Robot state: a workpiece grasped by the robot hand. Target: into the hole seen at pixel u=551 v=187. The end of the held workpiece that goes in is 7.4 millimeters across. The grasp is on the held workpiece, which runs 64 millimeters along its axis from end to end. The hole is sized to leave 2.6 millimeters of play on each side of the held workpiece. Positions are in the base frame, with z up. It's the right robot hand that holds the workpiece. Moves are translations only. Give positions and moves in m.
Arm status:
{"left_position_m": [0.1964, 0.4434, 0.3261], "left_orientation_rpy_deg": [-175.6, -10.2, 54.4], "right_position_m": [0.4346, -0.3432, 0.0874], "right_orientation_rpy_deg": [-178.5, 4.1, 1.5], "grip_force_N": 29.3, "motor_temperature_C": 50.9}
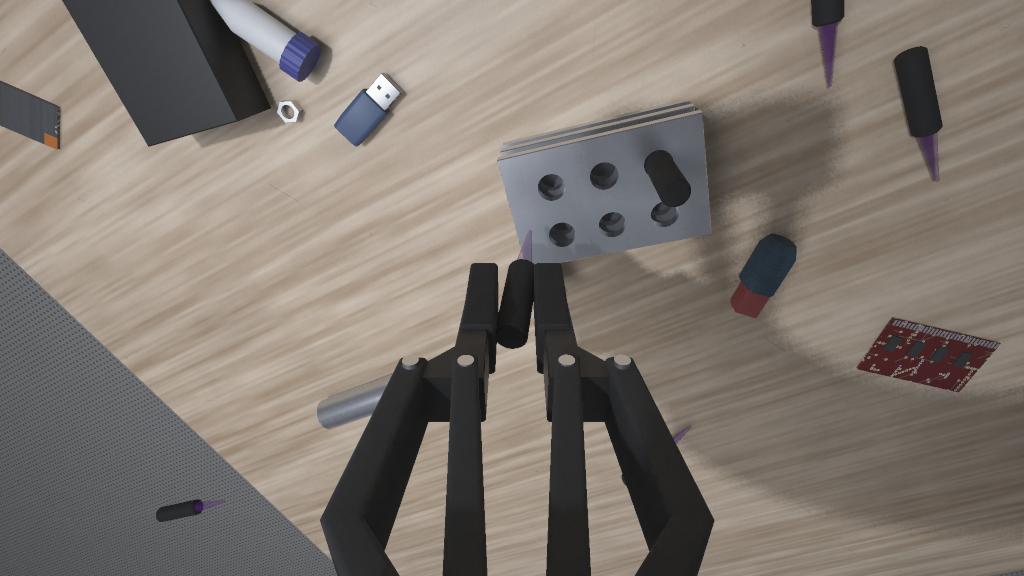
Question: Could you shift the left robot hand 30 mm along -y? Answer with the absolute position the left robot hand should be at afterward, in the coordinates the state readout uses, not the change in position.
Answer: [0.1964, 0.4134, 0.3261]
